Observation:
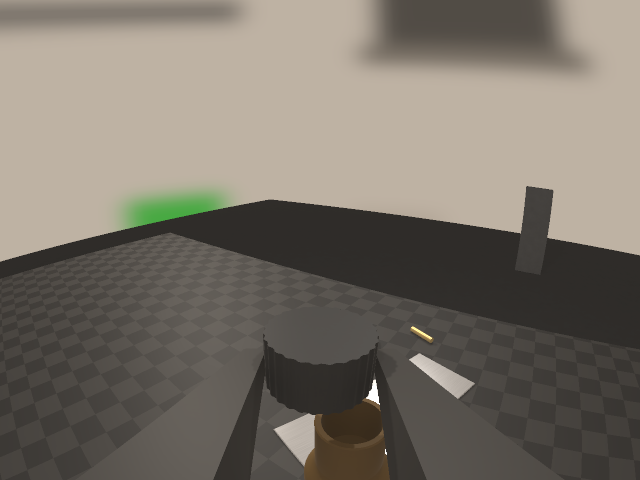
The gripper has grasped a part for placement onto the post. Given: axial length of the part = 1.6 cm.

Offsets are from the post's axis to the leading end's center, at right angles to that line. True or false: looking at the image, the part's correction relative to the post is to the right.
True
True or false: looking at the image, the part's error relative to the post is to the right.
False
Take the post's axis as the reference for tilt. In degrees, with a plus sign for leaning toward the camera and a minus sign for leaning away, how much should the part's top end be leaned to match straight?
+2°
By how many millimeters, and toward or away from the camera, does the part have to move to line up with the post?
2.6 mm toward the camera.
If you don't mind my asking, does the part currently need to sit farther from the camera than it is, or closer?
closer
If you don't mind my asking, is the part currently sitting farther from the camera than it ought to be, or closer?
farther
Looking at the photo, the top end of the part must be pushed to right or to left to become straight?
left
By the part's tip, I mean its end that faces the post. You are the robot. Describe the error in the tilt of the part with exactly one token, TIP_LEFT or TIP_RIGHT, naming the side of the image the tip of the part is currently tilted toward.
TIP_LEFT
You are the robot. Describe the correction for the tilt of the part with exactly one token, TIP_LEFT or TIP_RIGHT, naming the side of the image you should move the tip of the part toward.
TIP_RIGHT
